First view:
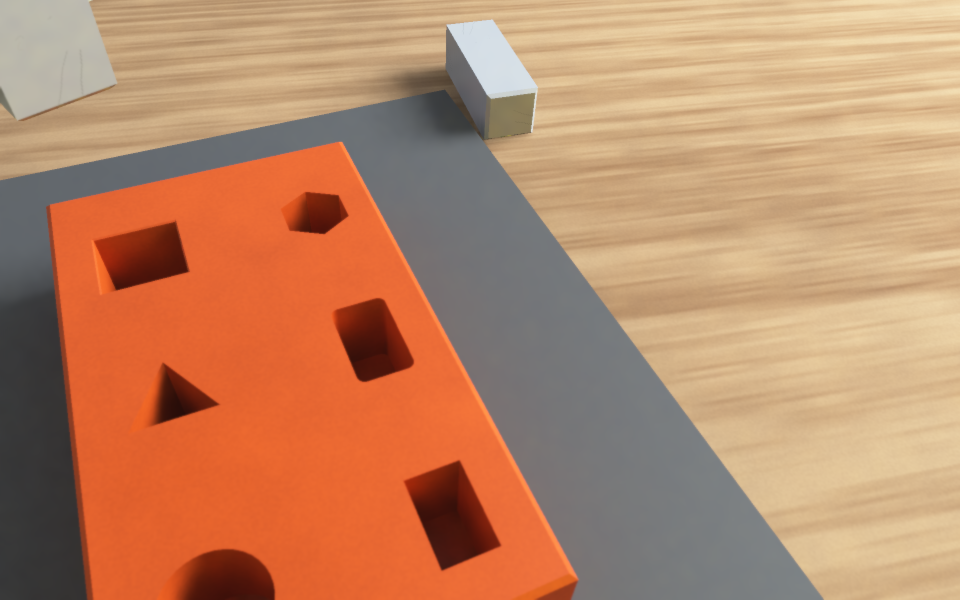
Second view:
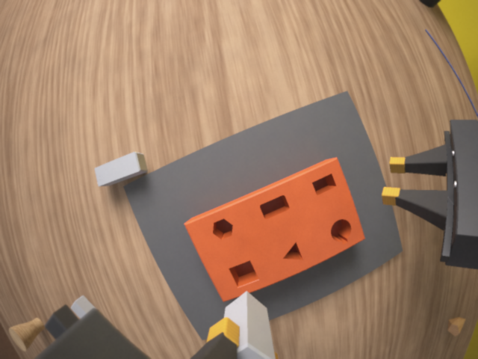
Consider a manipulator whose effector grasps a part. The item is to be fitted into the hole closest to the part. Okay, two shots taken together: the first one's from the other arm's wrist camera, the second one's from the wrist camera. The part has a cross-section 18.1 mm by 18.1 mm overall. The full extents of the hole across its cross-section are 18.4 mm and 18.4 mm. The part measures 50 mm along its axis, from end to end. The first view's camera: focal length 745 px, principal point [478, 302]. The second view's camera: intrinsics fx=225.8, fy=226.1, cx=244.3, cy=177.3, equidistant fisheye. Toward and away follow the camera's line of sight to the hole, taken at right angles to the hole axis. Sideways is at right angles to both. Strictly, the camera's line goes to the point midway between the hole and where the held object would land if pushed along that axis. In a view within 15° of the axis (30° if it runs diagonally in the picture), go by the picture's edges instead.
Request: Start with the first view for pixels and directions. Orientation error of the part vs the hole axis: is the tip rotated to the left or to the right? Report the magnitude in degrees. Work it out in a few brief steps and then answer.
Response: Tip at [49, 85]
10 mm back along its center line: [27, 35]
If it were straight, that would be at [27, 35]
The difference has a component of 0.0 px to the right
At about 6.33 px/mm, that's 0.0 / 6.33 = 0.0 mm
Its back end leans asin(0.0 / 10) = 0° that way
Answer: 0°
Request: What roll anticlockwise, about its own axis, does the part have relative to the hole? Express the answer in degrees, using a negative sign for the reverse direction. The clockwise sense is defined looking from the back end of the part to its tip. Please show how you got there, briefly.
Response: Across its tip, its midline runs from [4, 101] to [90, 71]
Matched to the hole, that would run from [1, 94] to [94, 77]
So it's rolled about 20° anticlockwise
Answer: 20
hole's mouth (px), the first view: [139, 255]
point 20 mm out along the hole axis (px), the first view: [112, 187]
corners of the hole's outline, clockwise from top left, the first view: [93, 239], [174, 220], [188, 271], [101, 293]
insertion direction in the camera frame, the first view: [-0.05, 0.67, 0.74]
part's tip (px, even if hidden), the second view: [246, 307]
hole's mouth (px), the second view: [243, 274]
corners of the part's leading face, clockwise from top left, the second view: [228, 306], [246, 292], [264, 307], [245, 320]
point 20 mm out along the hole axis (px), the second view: [243, 285]
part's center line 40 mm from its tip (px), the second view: [246, 349]
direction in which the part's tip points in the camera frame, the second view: [0.00, 0.00, 1.00]
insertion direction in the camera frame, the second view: [0.00, 0.00, 1.00]
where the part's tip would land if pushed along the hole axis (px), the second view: [245, 277]
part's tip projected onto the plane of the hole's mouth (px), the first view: [123, 259]
